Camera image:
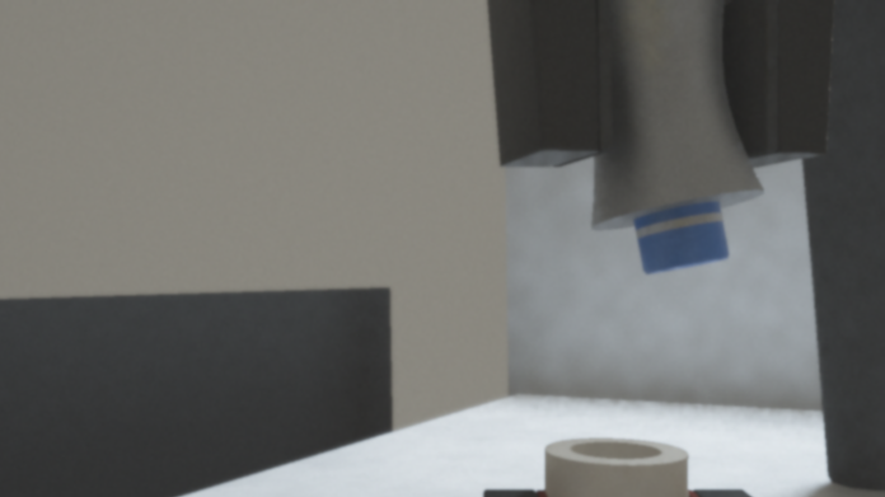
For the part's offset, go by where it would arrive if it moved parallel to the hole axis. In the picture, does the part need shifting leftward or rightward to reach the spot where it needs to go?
It needs shifting leftward.
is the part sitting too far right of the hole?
yes
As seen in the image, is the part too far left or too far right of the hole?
Too far right
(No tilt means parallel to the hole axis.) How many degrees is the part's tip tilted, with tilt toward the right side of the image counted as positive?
11°
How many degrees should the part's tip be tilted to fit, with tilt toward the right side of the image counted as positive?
-11°
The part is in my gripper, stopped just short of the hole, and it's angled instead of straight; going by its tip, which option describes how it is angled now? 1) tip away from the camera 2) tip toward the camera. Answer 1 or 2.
2
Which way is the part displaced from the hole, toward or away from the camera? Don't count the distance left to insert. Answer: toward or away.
toward
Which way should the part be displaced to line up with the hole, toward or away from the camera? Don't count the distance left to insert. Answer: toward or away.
away
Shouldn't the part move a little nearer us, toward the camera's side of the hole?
No
